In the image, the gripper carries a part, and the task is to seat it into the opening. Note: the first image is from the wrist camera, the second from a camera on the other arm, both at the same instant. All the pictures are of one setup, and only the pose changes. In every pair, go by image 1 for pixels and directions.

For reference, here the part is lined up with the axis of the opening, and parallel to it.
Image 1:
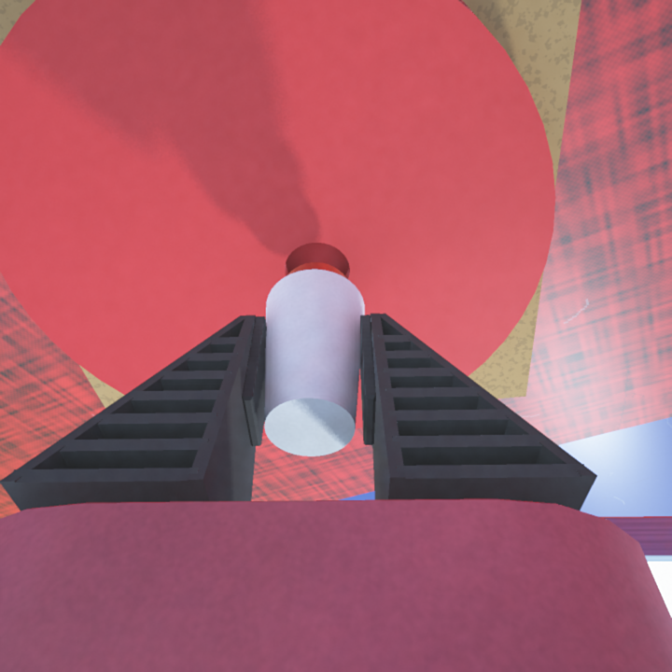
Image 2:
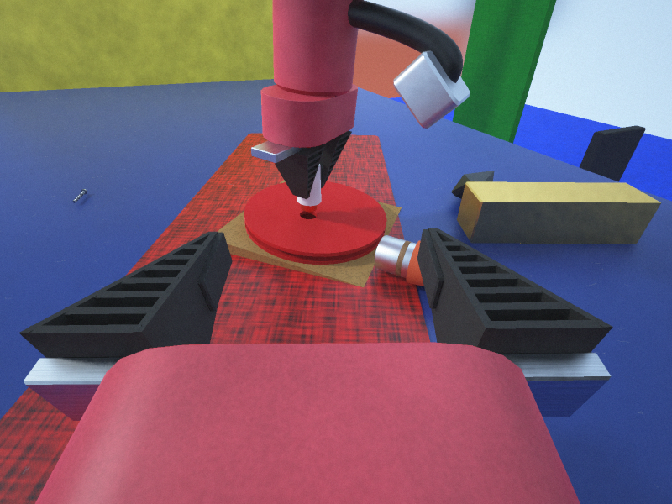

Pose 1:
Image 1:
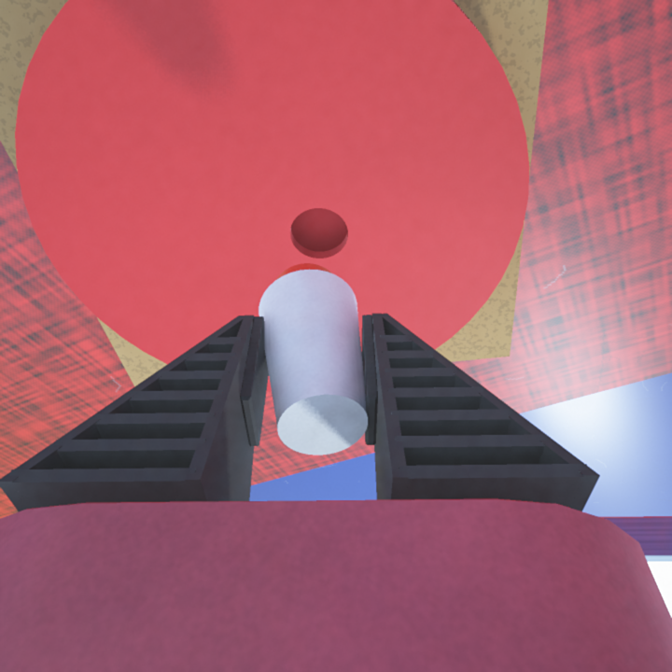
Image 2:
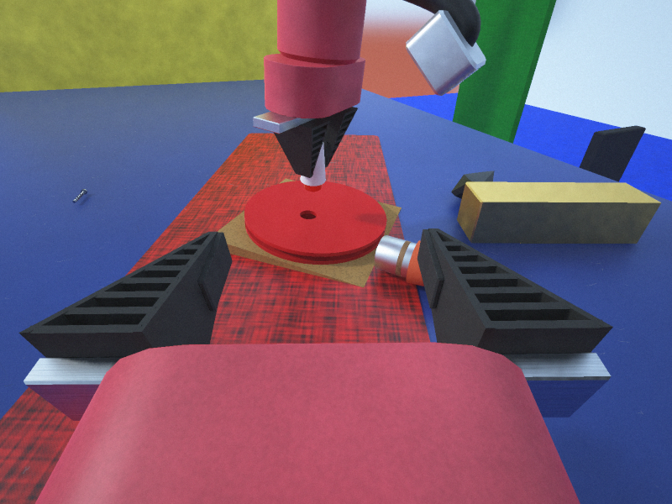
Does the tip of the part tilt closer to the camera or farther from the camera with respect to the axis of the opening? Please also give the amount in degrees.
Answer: farther, 2°
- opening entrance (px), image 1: (319, 234)
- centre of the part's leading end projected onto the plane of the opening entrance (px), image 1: (310, 228)
